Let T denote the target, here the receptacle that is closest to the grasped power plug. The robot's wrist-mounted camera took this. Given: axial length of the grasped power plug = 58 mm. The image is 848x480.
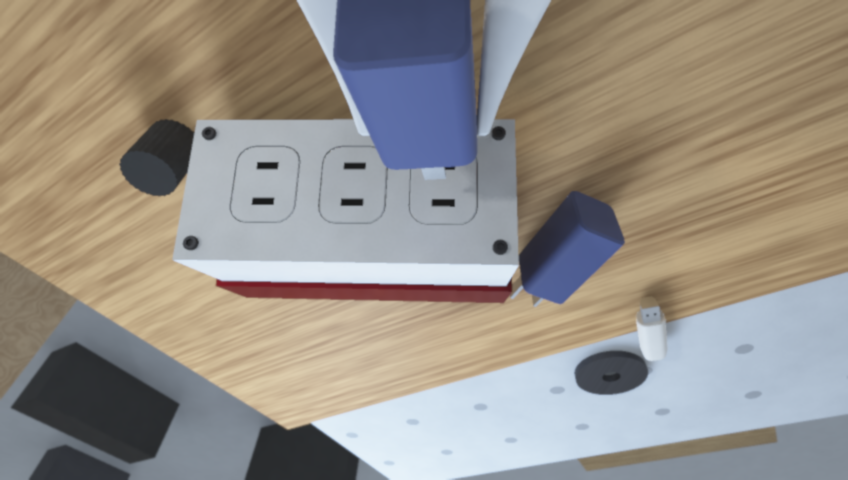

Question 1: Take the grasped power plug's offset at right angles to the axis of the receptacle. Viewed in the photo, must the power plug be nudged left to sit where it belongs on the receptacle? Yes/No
No
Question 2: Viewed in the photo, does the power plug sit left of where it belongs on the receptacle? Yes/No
Yes
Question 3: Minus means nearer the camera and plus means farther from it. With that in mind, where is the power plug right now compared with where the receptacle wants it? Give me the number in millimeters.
+3.2 mm
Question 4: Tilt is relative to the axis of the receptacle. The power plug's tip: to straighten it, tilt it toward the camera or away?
Away, by 2°.
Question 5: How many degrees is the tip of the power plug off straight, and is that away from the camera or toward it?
2°, toward the camera
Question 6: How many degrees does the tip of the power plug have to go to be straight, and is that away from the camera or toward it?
2°, away from the camera
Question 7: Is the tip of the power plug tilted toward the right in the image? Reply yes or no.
yes
